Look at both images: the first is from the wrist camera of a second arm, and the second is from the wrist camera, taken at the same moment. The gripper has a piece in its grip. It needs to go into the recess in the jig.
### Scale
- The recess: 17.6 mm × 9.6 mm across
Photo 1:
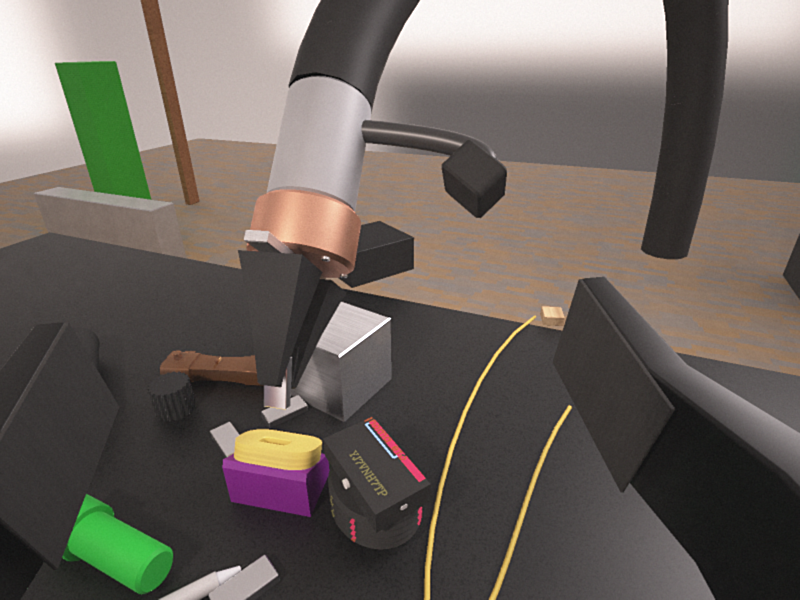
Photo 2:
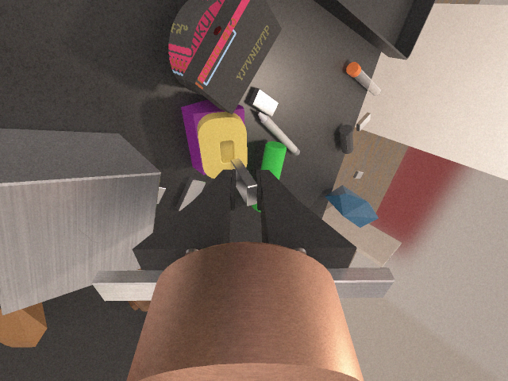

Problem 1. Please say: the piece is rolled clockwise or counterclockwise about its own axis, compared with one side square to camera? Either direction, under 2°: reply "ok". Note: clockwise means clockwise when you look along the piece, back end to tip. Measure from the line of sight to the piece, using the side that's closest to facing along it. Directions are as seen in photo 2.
clockwise

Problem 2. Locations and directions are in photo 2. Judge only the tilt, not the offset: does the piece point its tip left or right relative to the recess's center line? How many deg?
8° left

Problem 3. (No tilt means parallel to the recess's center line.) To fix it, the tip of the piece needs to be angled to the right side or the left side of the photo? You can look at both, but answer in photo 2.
It needs to be angled to the right side.

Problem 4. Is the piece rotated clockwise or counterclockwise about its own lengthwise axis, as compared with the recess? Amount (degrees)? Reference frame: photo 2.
2° clockwise

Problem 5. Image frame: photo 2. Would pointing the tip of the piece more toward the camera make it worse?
Yes

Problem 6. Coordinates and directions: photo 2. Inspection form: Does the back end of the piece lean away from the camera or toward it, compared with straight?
The back end leans 2° away from the camera.
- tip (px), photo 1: (277, 406)
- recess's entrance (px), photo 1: (274, 440)
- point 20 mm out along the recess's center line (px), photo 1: (278, 406)
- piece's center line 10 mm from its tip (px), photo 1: (277, 389)
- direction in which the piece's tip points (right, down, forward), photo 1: [-0.06, 0.99, 0.14]
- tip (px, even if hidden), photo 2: (235, 168)
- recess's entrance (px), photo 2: (227, 152)
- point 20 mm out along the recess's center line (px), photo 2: (232, 168)
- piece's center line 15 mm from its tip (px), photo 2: (243, 181)
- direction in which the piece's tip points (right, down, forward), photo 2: [-0.38, -0.58, 0.72]
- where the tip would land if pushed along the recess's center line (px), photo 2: (229, 152)
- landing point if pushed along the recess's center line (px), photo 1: (273, 441)
